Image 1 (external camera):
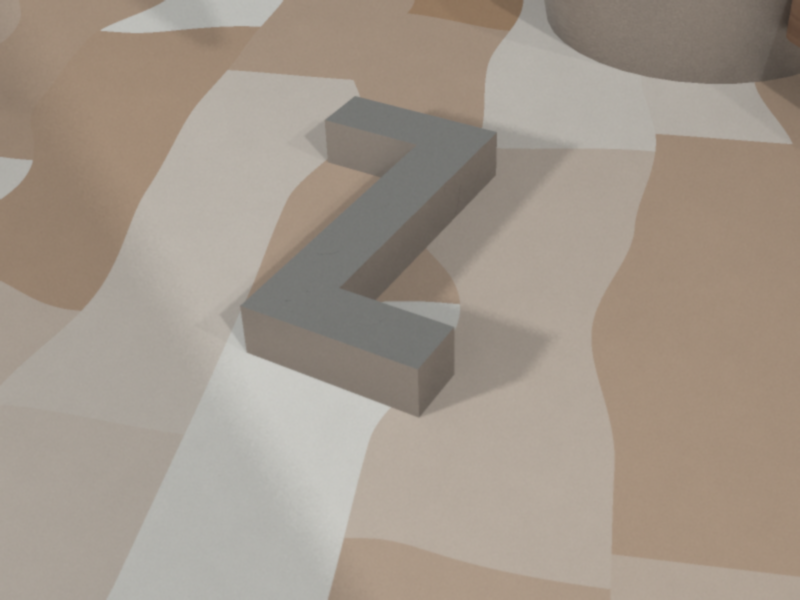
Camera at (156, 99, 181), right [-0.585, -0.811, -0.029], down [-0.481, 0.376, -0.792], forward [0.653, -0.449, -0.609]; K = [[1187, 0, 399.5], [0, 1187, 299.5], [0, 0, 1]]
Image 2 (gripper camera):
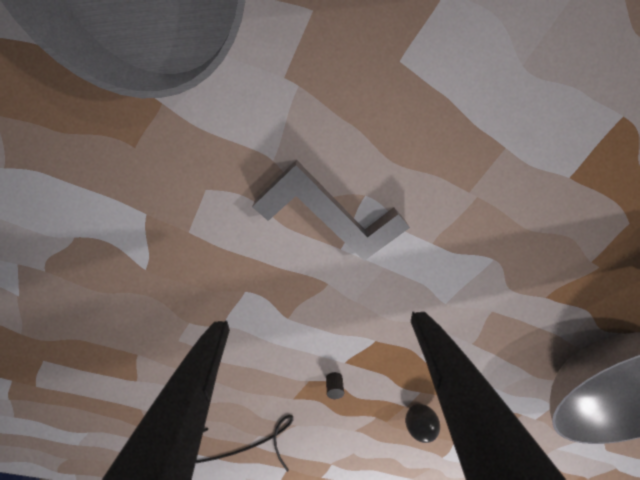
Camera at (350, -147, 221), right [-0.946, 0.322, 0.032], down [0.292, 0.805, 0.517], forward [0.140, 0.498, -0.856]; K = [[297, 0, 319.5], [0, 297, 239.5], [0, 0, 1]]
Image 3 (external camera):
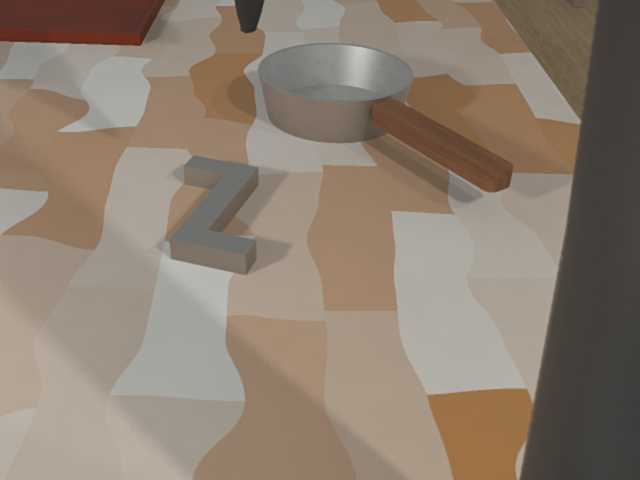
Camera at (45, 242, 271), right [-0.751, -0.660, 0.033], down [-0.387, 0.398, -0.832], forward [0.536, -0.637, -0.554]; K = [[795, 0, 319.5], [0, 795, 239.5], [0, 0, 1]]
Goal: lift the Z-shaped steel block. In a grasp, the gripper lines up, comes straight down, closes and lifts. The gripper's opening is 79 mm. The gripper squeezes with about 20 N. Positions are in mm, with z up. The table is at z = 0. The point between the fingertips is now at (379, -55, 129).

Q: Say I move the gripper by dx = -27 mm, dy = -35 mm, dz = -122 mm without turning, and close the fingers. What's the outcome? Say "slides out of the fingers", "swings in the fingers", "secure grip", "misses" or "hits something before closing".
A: misses
